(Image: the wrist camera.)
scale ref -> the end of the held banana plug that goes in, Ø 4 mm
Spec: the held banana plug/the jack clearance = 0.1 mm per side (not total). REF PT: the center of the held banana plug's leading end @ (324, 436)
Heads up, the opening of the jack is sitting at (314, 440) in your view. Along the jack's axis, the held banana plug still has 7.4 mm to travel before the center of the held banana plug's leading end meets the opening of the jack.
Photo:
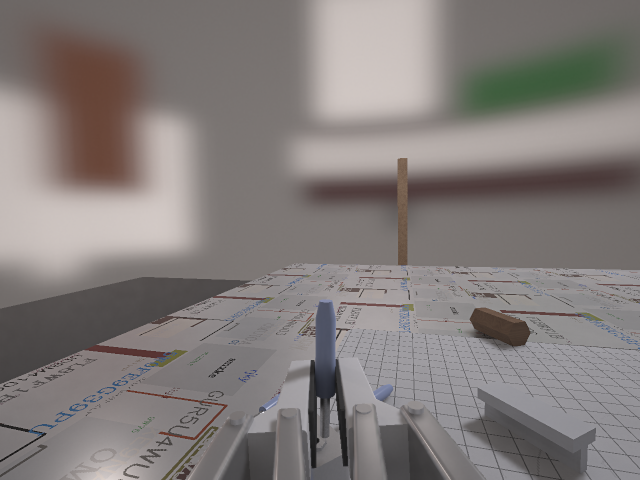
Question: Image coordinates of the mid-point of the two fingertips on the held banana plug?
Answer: (325, 380)
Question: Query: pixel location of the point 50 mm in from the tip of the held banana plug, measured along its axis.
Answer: (325, 315)
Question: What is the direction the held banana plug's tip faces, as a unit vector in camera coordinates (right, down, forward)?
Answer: [-0.01, 1.00, 0.03]
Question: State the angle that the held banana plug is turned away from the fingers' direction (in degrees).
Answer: 90°
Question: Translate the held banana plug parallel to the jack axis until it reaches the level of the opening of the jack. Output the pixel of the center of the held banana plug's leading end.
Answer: (325, 453)
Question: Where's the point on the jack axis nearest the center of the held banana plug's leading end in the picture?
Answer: (314, 424)
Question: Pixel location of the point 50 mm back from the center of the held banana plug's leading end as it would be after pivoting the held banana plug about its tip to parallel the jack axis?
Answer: (322, 316)
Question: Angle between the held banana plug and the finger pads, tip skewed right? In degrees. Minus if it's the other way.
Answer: -4
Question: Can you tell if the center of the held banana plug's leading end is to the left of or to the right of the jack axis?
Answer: Right
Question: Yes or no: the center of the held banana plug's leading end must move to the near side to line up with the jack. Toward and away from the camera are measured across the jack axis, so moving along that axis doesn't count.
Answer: No
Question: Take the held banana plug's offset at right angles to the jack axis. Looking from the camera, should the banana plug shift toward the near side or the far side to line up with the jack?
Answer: Far side
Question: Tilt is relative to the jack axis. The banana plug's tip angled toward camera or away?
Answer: toward
